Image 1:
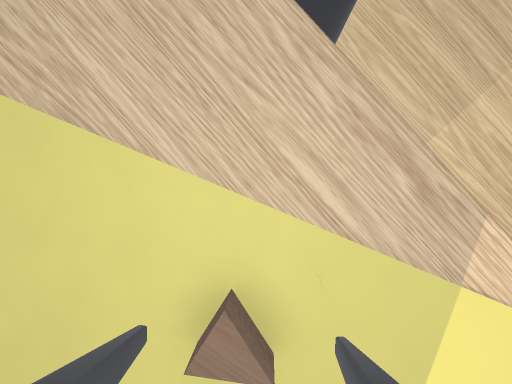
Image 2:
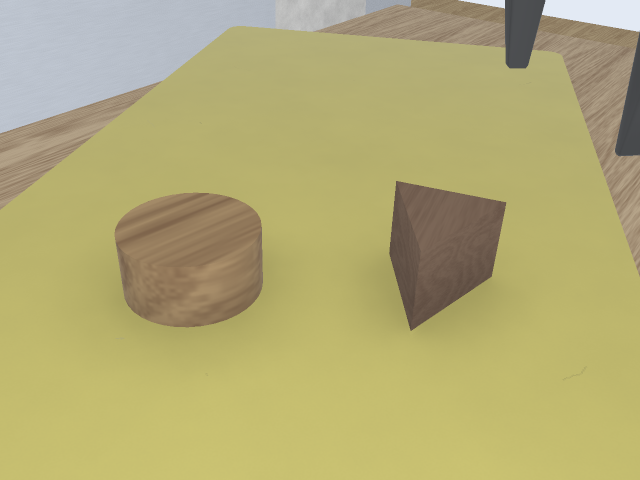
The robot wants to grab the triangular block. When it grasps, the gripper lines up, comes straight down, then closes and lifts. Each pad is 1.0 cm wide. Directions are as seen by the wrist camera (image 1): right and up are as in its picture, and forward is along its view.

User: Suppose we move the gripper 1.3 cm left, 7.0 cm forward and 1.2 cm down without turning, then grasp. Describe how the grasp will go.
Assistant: It slips out as the fingers close.

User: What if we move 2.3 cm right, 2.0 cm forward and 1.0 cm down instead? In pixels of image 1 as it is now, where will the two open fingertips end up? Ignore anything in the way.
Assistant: (203, 335) and (369, 345)

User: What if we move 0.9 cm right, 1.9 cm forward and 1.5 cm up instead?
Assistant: (175, 289) and (342, 298)

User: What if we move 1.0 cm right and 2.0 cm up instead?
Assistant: (168, 292) and (357, 302)

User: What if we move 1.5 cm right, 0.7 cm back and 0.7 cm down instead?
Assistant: (174, 356) and (373, 368)

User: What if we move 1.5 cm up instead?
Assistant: (146, 302) and (335, 312)

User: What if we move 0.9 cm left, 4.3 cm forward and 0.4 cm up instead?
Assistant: (156, 295) and (301, 303)

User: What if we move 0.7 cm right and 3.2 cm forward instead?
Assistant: (179, 308) and (333, 316)

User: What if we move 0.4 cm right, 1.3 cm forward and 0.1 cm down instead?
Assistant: (164, 324) and (336, 334)
